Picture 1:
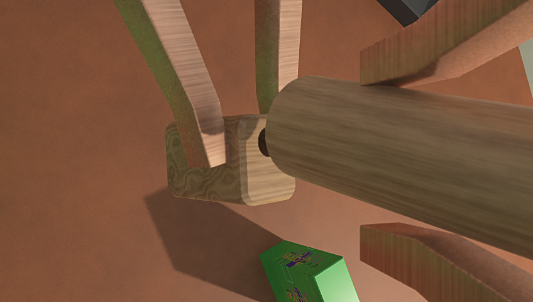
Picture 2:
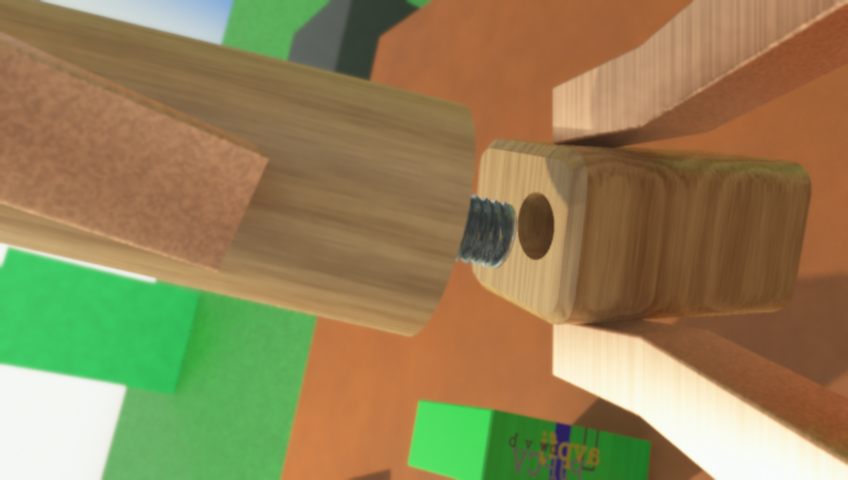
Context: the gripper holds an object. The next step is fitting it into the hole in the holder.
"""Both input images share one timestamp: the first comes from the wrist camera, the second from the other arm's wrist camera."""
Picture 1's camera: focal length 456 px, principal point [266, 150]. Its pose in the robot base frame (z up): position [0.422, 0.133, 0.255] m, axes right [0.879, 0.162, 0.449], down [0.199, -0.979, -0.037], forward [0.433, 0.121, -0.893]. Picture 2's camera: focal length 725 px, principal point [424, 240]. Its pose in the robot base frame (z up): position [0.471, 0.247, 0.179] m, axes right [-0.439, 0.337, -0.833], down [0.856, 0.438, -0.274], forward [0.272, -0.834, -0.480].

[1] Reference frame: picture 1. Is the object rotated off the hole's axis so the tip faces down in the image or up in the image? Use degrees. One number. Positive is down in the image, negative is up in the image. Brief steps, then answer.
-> Tip at [288, 122]
50 mm back along its center line: [403, 150]
If it were straight, that would be at [426, 113]
The difference has a component of 36.2 px down in the image
At about 3.89 px/mm, that's 36.2 / 3.89 = 9.3 mm
Its back end leans asin(9.3 / 50) = 11° that way, so its tip points up in the image
Final answer: -11

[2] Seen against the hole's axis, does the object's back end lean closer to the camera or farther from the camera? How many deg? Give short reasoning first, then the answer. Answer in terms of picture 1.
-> If it were straight, the object would be seen about 47° from end-on
It's seen about 37° from end-on
Its back end leans 47 - 37 = 10° closer to the camera, so its tip points farther from the camera
Final answer: 10° closer

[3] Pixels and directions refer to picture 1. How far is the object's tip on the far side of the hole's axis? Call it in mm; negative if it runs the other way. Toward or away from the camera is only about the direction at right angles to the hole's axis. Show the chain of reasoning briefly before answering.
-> Picture 1: tip at [288, 122], hole at [268, 141]
Picture 2: tip at [503, 236], hole at [535, 226]
Let g be the gap along the axis, d the offset away from picture 1's camera, and s the offset downward in picture 1
s ≈ -6.4 mm
In picture 1 it looks 6.7 mm out along the axis: 0.7 g + 0.72 d + 0.02 s = 6.7
In picture 2 it looks 1.6 mm across the axis (down is positive): 0.99 d - 0.17 s = 1.6
Solving: g = 9.2 mm, d = 0.5 mm
Final answer: 0.5

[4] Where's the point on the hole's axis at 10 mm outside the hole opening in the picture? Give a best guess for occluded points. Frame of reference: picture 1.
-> [289, 141]

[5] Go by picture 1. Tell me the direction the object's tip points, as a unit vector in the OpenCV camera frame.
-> [-0.54, -0.19, 0.82]

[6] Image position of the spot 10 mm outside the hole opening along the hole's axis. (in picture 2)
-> [479, 225]

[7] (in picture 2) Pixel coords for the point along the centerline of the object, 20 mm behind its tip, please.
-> [371, 205]

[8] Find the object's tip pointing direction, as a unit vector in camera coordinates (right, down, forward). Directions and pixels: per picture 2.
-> [0.94, 0.21, 0.25]

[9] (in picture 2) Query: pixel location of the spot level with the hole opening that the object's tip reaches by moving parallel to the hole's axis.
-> [557, 236]

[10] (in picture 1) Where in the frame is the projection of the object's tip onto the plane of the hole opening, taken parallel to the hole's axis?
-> [269, 123]

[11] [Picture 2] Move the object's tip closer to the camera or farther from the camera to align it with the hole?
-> farther

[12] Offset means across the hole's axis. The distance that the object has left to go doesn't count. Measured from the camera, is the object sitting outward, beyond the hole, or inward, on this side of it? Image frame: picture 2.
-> Inward
